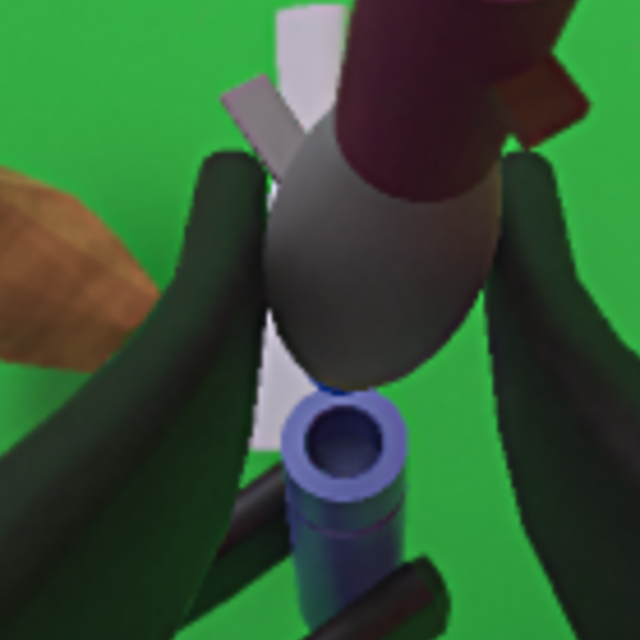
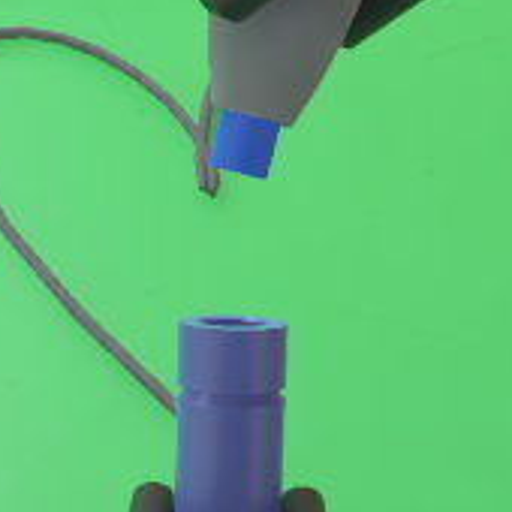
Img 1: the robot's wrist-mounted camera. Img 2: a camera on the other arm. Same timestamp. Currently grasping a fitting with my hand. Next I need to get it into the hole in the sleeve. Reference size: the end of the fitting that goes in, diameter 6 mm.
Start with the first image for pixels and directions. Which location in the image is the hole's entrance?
[344, 441]
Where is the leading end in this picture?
[338, 361]
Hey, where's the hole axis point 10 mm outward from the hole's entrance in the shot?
[342, 387]
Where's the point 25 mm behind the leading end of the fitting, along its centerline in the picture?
[377, 247]
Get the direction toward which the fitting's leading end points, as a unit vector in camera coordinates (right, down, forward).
[-0.13, 0.46, 0.88]
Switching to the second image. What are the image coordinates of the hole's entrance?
[233, 321]
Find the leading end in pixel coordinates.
[237, 173]
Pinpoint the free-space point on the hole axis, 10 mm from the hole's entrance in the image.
[236, 222]
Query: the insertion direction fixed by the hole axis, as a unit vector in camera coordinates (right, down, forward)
[-0.03, 0.97, 0.22]
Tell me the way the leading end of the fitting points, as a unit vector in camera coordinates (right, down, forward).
[-0.25, 0.94, 0.21]
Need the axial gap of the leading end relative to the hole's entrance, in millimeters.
14.9
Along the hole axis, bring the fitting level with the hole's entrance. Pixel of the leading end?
[233, 322]
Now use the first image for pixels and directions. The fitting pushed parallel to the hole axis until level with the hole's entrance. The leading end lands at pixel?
[342, 442]
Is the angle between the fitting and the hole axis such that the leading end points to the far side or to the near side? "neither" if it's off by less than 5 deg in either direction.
Far side
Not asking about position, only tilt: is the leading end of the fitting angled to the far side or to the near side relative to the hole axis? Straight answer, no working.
Far side
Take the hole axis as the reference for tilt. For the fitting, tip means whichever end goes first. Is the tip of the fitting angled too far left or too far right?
Too far left
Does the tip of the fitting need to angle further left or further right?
Further right
